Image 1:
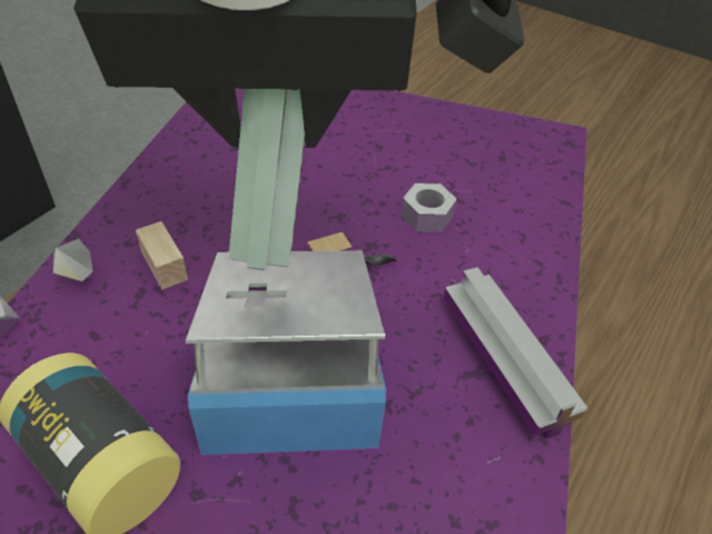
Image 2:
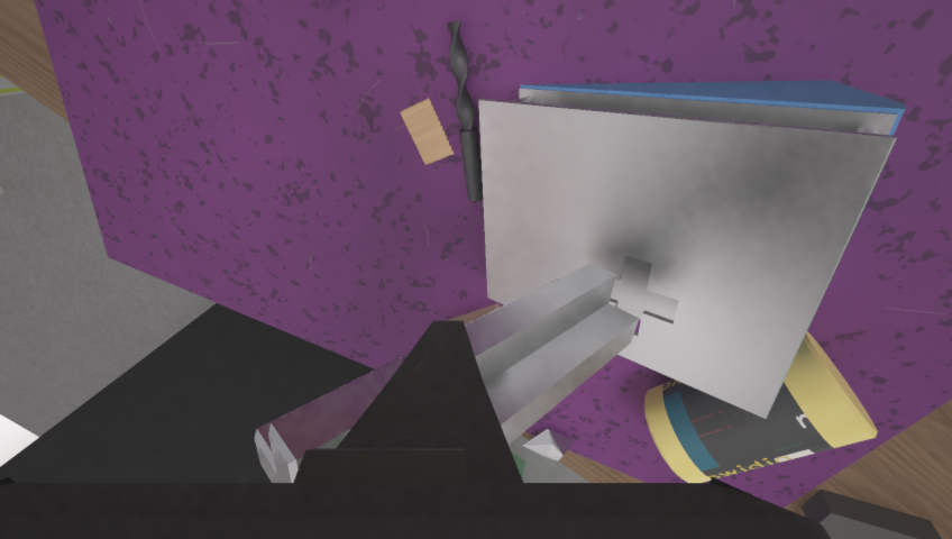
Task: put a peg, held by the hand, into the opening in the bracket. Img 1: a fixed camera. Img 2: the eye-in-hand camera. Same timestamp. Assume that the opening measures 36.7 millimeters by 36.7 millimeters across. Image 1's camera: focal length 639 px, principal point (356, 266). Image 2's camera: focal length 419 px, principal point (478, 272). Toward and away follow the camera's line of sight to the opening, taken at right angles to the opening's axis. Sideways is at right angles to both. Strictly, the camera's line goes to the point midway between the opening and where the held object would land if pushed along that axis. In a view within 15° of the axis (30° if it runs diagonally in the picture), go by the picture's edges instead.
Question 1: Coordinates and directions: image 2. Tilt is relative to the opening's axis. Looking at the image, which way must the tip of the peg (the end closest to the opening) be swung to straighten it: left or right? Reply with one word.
left

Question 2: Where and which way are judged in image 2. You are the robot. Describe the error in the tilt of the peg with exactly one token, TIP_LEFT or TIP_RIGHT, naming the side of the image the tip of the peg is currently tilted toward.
TIP_RIGHT

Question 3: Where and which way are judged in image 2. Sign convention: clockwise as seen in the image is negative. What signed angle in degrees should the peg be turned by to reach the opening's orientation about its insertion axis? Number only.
3.6

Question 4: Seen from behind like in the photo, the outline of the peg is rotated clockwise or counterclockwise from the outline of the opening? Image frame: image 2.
clockwise

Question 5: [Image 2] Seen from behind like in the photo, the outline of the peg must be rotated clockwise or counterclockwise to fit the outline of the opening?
counterclockwise

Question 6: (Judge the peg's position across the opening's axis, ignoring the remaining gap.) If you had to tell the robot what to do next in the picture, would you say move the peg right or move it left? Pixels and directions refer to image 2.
I'd say move it right.

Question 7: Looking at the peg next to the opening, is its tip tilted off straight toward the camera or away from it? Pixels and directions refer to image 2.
Its tip is tilted off away from the camera.
